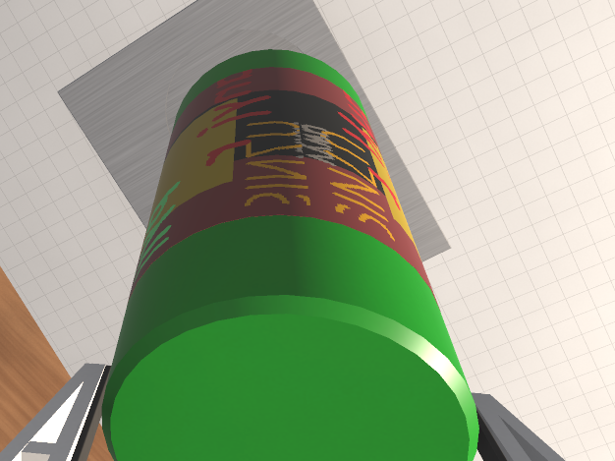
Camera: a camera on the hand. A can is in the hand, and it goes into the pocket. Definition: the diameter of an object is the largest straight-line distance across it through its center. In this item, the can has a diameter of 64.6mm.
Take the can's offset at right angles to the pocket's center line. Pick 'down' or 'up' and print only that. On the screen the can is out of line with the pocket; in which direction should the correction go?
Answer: up
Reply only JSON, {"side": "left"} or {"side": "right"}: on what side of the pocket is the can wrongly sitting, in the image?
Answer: {"side": "right"}
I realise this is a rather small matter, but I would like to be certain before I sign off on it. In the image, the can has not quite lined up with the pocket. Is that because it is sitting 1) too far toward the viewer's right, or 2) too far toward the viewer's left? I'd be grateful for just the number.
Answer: 1
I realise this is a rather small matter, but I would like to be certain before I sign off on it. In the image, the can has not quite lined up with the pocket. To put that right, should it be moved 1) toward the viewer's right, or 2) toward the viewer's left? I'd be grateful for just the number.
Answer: 2
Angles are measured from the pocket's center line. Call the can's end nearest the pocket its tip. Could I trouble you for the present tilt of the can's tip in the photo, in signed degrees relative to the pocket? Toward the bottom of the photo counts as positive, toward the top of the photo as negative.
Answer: -14°
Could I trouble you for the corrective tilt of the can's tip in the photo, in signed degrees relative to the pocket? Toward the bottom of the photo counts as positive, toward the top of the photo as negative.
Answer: +14°
